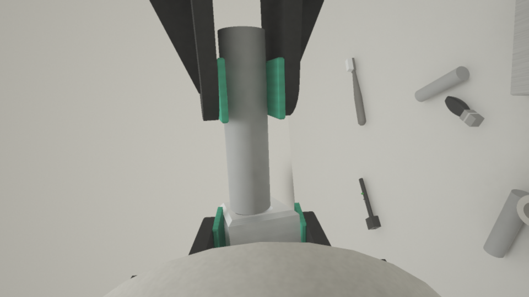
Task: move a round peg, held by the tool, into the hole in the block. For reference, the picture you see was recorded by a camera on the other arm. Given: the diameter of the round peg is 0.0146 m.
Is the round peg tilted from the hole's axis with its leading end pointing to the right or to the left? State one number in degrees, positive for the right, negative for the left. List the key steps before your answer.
Leading end at [250, 205]
50 mm back along its center line: [242, 59]
If it were straight, that would be at [235, 66]
The difference has a component of 7.7 px to the right
At about 2.99 px/mm, that's 7.7 / 2.99 = 2.6 mm
Its tail end leans asin(2.6 / 50) = 3° that way, so its leading end points to the left
So: -3
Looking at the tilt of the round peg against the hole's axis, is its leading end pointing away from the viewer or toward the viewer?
away
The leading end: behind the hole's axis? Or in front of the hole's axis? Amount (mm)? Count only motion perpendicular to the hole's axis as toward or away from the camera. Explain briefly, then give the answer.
Leading end at [250, 205], hole at [253, 209]
Gap along the axis ≈ 4.1 mm
Pushed straight in, it lands at [251, 216]
Its miss has a component of 6.3 px toward the viewer
Scale that way ≈ 0.66 px/mm
Offset = 6.3 / 0.66 = 9.5 mm
So: in front, 9.5 mm
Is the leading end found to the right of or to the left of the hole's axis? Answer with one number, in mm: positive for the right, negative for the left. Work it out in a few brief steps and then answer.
Leading end at [250, 205], hole at [253, 209]
Gap along the axis ≈ 4.1 mm
Pushed straight in, it lands at [251, 216]
Its miss has a component of 3.0 px to the left
Scale that way ≈ 2.65 px/mm
Offset = 3.0 / 2.65 = 1.1 mm
So: -1.1
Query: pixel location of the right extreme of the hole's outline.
[272, 207]
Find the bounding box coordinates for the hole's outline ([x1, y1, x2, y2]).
[234, 205, 272, 215]
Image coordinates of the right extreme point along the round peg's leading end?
[270, 203]
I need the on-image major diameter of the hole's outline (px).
38 px
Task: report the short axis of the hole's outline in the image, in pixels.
9 px
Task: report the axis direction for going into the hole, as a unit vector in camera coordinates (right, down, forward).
[0.10, 0.99, 0.02]
